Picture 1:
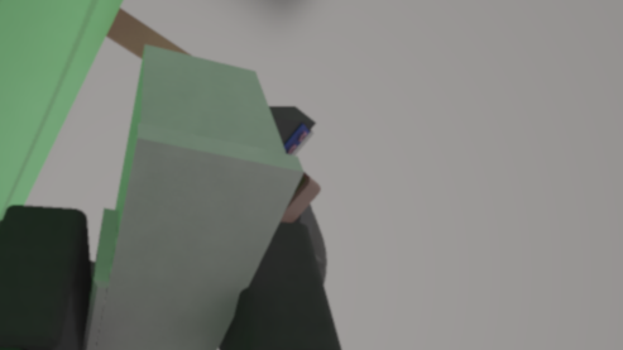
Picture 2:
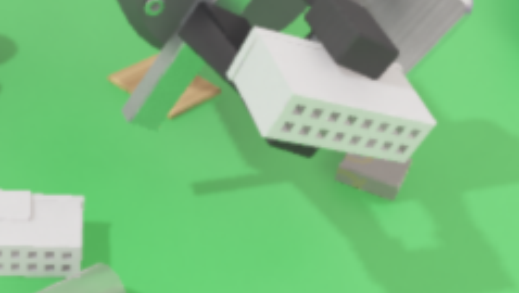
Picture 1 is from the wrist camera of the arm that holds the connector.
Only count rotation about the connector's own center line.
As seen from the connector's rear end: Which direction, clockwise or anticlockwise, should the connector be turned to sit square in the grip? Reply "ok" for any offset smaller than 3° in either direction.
Anticlockwise
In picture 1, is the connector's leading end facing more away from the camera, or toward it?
Away
